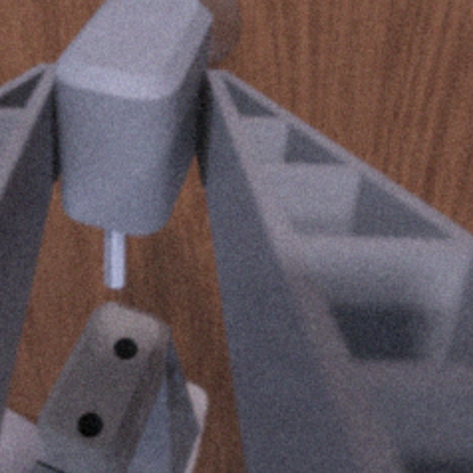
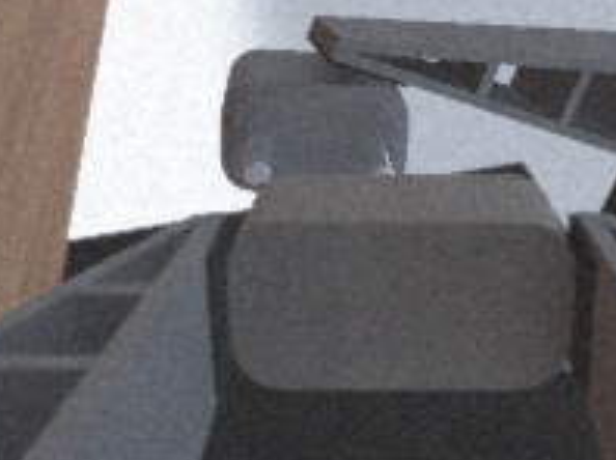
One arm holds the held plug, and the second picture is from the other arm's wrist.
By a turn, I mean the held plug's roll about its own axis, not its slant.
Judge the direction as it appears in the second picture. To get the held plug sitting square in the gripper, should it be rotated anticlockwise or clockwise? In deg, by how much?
17° clockwise
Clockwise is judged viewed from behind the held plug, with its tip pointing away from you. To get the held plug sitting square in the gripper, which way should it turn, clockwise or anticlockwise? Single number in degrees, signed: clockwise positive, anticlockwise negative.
-17
